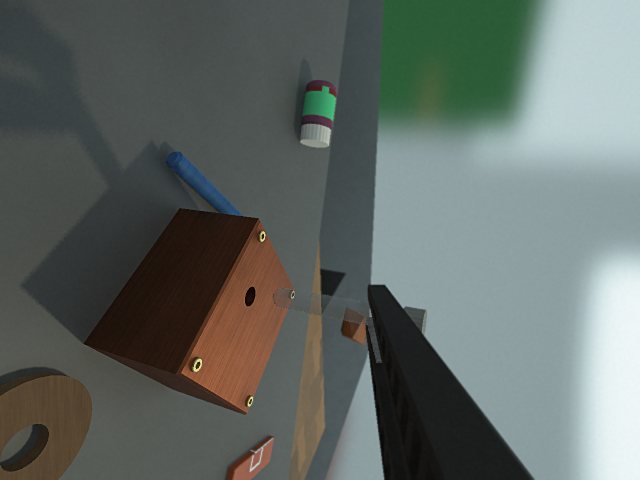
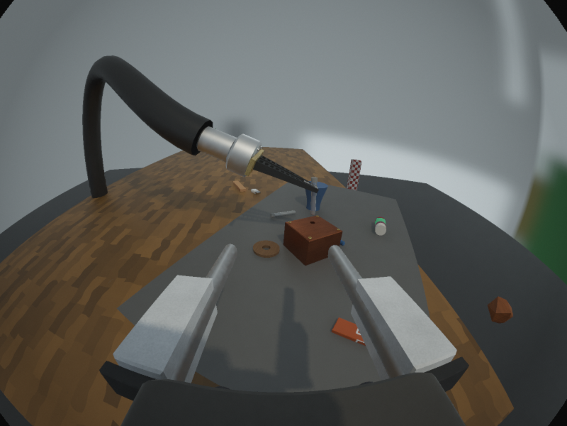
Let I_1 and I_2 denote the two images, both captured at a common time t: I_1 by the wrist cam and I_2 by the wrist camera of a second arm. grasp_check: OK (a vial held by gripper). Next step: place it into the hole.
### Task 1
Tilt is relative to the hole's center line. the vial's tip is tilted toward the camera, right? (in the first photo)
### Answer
no
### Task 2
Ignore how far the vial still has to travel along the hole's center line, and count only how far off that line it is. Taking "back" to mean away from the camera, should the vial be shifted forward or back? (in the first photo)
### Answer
back
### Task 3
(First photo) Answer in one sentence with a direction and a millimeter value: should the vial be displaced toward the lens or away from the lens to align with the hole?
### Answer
It should be displaced 2.4 mm away from the lens.
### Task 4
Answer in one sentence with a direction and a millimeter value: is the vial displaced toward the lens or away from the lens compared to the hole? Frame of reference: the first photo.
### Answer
It is displaced 2.4 mm toward the lens.
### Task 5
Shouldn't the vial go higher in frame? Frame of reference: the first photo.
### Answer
No
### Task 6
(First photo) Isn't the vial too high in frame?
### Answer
Yes
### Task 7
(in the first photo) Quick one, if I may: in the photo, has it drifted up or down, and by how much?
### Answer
Up, 2.3 mm
